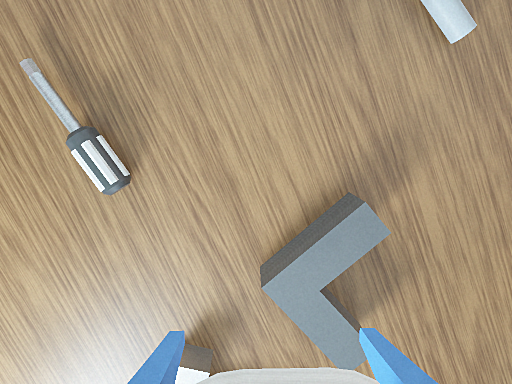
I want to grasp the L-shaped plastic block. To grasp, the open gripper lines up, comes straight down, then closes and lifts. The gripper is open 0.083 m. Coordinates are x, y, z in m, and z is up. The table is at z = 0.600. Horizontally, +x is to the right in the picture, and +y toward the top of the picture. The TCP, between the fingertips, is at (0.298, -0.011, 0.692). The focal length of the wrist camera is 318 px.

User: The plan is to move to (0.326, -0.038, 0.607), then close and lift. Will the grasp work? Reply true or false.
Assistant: true

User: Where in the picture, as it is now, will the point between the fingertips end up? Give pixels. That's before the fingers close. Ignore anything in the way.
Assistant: (300, 297)

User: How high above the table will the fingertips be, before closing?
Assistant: 0.007 m
